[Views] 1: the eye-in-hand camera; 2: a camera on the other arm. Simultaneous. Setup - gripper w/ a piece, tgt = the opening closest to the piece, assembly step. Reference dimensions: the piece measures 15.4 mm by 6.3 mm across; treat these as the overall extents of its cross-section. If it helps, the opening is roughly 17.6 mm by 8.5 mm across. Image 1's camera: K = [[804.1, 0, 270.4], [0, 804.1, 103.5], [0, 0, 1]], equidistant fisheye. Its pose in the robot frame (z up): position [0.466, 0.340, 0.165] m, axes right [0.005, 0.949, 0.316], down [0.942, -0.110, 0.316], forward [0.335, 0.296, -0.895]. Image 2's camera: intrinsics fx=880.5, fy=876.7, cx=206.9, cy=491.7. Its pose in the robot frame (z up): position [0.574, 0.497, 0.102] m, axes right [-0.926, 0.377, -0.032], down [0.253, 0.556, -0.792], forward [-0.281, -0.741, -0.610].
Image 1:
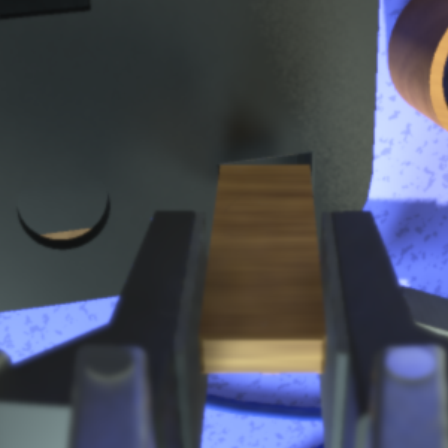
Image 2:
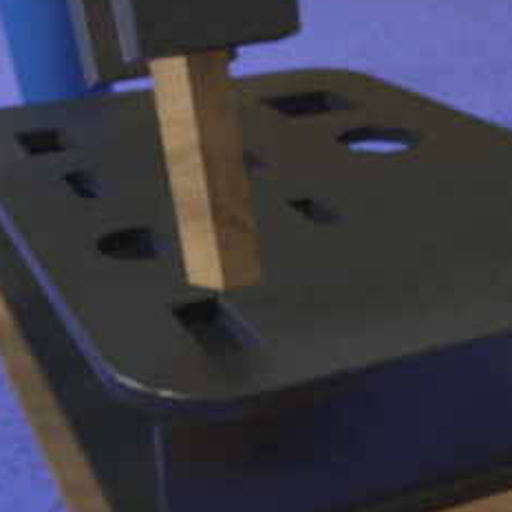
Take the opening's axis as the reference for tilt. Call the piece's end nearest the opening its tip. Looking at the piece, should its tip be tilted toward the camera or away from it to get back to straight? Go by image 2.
away
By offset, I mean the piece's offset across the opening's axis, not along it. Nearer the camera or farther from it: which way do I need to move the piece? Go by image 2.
Nearer the camera.
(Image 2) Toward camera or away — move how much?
3.0 mm toward the camera.
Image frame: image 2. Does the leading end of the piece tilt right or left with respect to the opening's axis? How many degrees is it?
8° right
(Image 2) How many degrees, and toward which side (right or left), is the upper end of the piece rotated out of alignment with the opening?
8° to the left
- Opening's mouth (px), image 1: (267, 180)
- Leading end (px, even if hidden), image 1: (265, 180)
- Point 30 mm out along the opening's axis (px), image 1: (329, 260)
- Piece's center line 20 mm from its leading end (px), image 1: (264, 238)
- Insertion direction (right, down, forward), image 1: [-0.32, -0.32, 0.89]
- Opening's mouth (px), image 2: (214, 323)
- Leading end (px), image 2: (224, 284)
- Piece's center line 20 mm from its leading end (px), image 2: (201, 149)
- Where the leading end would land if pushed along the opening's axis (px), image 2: (225, 314)
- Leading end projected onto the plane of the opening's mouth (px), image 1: (256, 168)
